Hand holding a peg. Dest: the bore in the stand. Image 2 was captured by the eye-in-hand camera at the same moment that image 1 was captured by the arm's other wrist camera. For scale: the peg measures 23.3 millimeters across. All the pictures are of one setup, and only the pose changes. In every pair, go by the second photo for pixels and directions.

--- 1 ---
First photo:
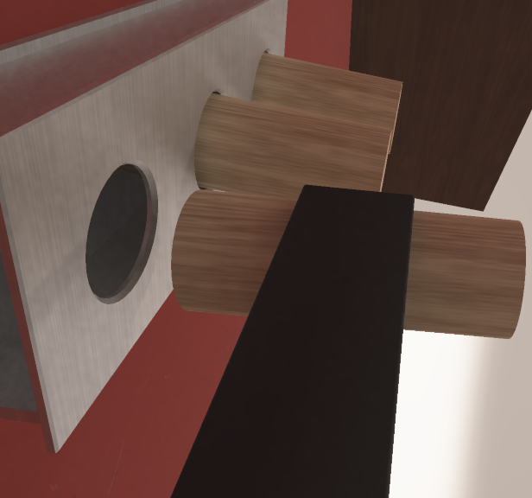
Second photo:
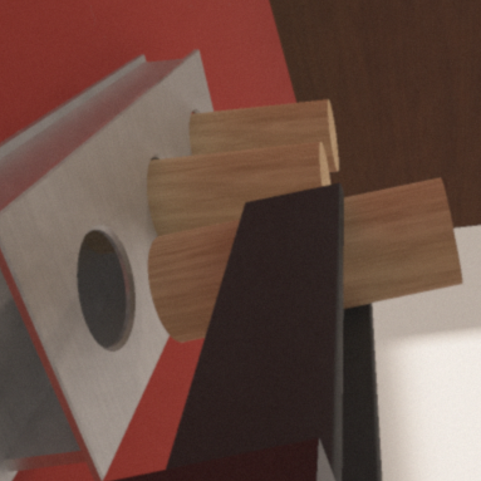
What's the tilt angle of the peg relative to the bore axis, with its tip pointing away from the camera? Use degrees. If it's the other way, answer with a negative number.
2.4
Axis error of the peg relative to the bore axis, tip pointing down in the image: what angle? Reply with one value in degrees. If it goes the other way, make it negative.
5.2
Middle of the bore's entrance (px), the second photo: (109, 287)
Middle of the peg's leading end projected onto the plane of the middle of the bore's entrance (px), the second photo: (121, 294)

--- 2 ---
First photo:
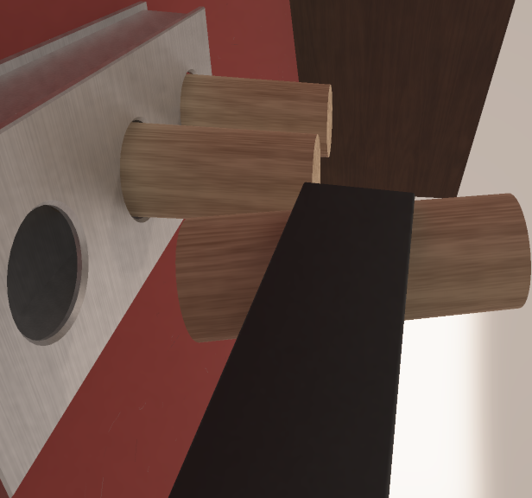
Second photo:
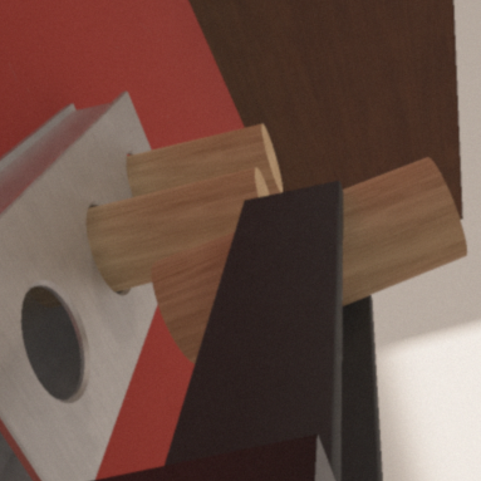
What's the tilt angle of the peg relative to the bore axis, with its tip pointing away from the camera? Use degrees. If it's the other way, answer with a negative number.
-1.9
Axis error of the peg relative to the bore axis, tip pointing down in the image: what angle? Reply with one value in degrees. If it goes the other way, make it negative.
7.3
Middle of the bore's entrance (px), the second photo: (58, 341)
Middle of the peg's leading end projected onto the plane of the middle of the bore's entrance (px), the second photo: (59, 343)

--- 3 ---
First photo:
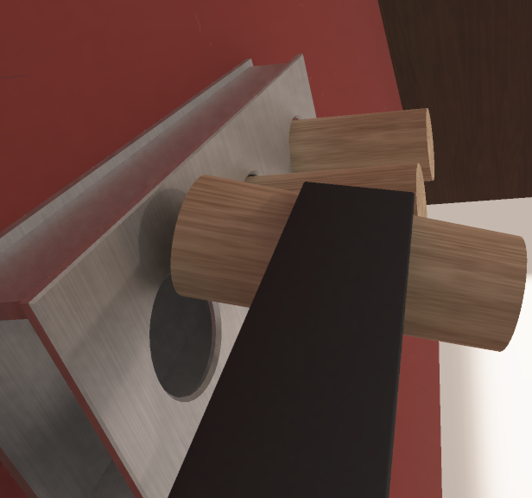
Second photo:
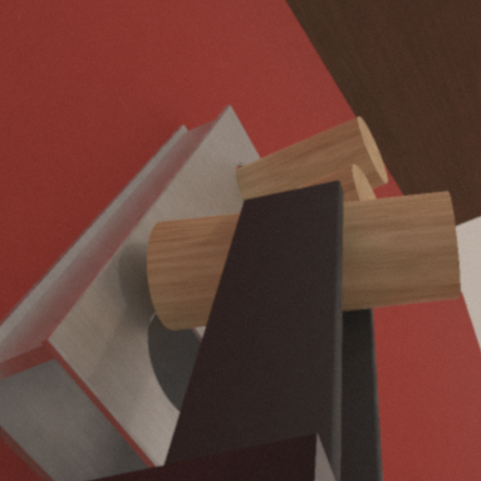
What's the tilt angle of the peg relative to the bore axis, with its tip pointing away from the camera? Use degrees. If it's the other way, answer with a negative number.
-8.8
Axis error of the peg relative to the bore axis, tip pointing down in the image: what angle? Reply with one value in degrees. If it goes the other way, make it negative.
-15.7
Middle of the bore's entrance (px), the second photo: (187, 362)
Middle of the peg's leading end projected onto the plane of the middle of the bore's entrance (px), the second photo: (153, 281)

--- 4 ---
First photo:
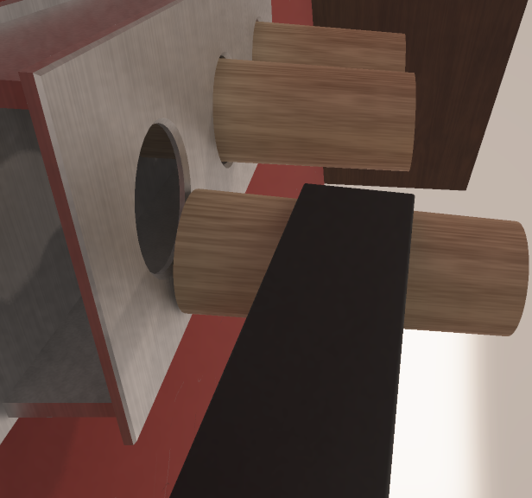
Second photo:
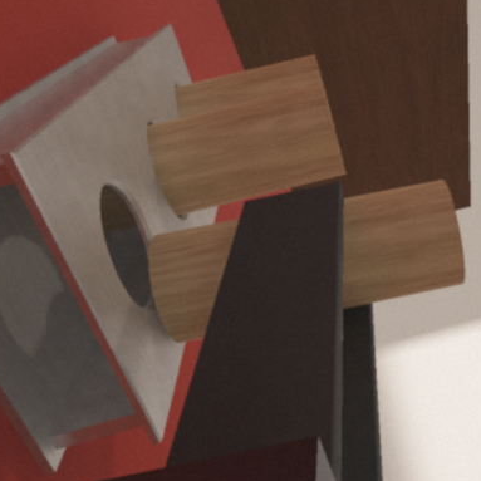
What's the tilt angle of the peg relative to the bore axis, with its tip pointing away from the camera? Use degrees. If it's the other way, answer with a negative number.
-0.6
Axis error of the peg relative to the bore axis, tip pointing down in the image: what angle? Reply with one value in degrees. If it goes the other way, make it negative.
-3.4
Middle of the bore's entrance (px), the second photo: (133, 244)
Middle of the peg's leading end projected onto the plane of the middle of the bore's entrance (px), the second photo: (165, 289)
